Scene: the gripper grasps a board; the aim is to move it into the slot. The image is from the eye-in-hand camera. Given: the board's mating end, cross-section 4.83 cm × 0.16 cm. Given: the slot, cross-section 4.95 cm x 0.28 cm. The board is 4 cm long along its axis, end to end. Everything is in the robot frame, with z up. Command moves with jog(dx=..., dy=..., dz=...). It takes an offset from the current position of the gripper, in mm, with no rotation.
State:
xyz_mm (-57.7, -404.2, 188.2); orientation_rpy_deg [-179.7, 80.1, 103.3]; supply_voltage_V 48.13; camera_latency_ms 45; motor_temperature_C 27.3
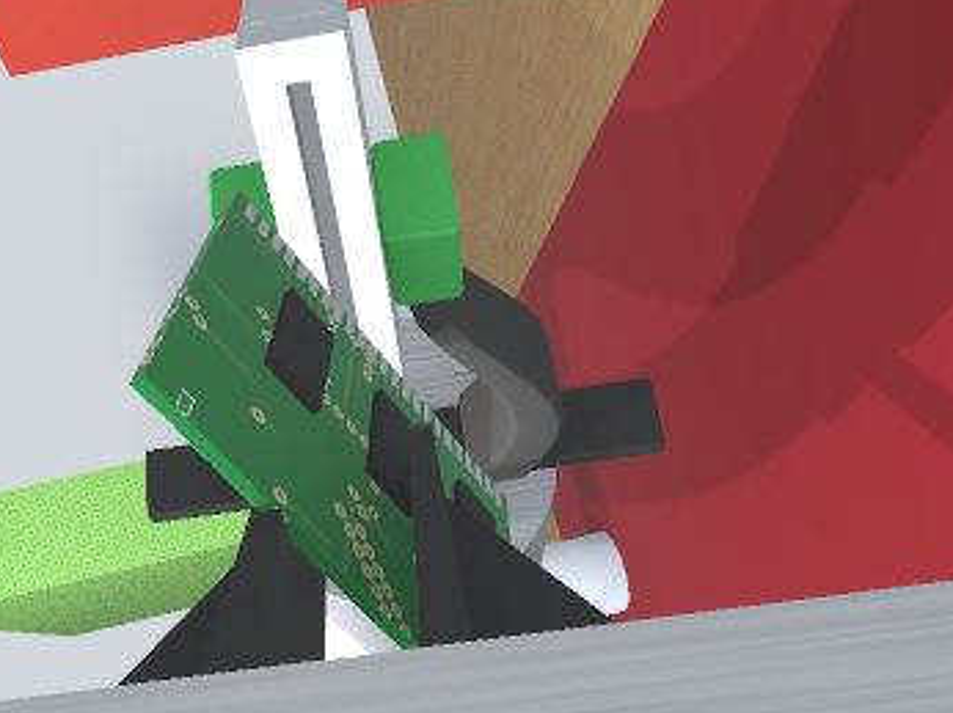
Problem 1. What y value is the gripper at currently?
-404.2
